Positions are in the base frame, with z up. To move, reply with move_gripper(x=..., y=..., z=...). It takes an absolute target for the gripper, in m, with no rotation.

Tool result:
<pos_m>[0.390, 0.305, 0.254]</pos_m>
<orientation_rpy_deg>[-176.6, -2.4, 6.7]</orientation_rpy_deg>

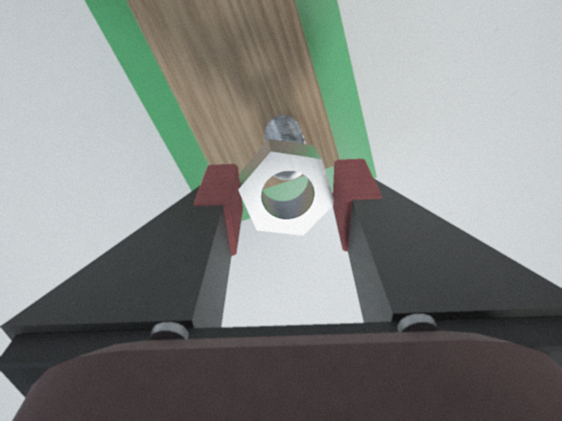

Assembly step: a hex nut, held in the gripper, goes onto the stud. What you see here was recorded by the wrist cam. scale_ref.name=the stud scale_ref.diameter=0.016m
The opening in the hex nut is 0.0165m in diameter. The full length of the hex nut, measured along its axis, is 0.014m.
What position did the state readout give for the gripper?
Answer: [0.390, 0.305, 0.254]
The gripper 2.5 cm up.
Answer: move_gripper(x=0.390, y=0.305, z=0.279)
